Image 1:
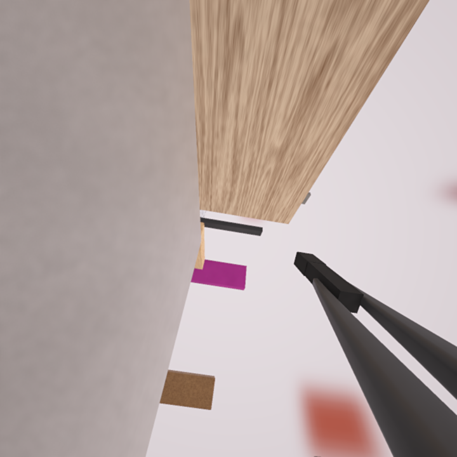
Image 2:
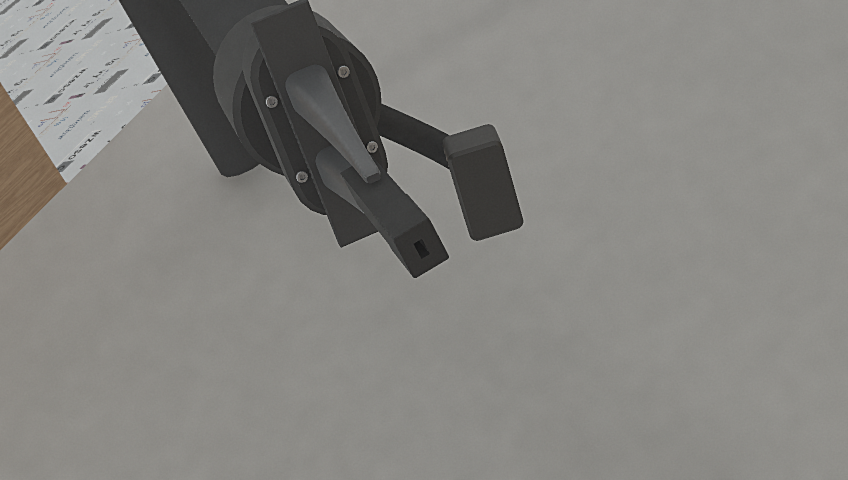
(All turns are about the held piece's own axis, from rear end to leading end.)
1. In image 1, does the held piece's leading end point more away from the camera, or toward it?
Away
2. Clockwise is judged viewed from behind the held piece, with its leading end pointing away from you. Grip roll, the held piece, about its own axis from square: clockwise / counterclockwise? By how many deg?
Clockwise, 7 degrees
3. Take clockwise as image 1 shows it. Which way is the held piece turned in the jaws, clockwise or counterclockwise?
Clockwise
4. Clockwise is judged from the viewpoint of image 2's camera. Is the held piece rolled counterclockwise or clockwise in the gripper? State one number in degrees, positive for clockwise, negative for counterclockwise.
-7
